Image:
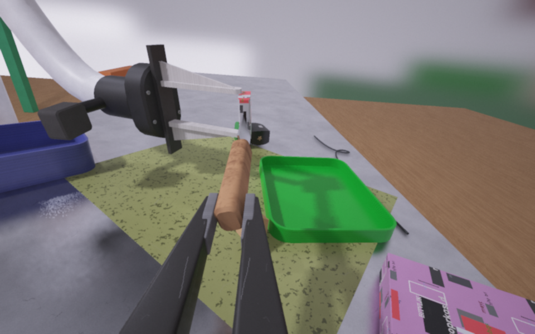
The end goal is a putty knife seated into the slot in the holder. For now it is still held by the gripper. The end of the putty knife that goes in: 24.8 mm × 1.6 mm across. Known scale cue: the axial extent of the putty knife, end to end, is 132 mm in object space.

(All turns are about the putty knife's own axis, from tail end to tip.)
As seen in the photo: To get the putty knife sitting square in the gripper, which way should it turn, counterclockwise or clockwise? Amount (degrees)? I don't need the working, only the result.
Clockwise, 15 degrees

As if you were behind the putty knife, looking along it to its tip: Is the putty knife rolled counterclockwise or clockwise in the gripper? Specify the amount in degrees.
Counterclockwise, 15 degrees

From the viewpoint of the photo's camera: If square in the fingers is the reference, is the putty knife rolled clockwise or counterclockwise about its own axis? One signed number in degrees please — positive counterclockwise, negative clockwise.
15
